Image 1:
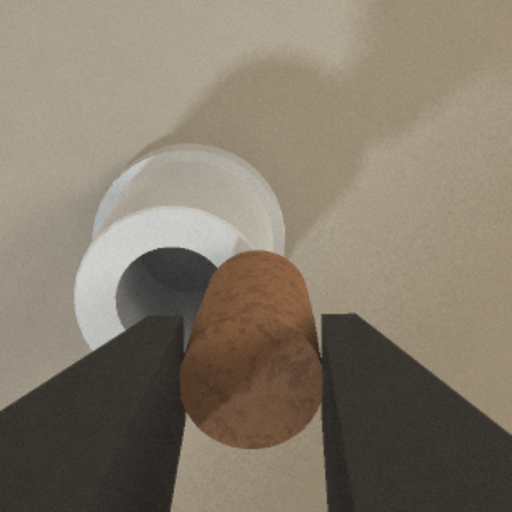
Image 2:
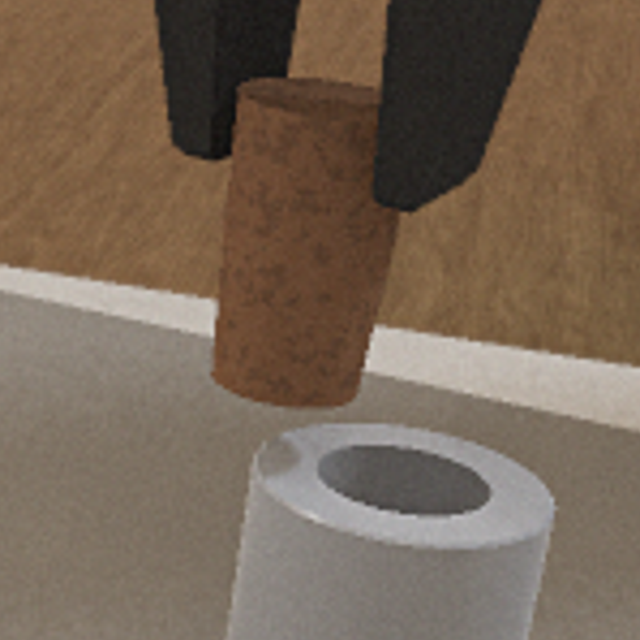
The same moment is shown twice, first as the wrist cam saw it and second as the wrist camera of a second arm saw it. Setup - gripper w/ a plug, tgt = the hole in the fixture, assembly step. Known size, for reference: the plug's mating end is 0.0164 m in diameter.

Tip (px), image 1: x=257, y=298
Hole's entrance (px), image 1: x=172, y=301
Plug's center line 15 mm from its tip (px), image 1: x=254, y=339
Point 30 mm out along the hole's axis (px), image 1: x=149, y=384
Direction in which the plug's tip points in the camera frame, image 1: [-0.02, -0.26, 0.97]
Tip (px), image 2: x=284, y=382
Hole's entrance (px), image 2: x=403, y=479
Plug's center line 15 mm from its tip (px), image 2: x=308, y=236
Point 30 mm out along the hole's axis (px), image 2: x=457, y=183
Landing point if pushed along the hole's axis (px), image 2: x=273, y=450
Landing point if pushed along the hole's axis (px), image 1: x=258, y=281

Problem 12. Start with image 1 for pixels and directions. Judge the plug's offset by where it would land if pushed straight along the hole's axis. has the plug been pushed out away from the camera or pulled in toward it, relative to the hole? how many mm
pulled in toward the camera, 5.4 mm

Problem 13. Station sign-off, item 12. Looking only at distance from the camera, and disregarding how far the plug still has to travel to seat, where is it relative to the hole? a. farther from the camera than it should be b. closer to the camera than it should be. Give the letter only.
b

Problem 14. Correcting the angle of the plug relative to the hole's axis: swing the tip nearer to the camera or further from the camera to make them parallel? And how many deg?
1° further

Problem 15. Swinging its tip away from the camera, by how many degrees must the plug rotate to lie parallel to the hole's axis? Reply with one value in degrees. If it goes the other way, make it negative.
1

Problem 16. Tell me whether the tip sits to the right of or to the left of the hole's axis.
Right

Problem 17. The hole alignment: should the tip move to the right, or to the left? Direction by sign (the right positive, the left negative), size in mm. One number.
-12.2
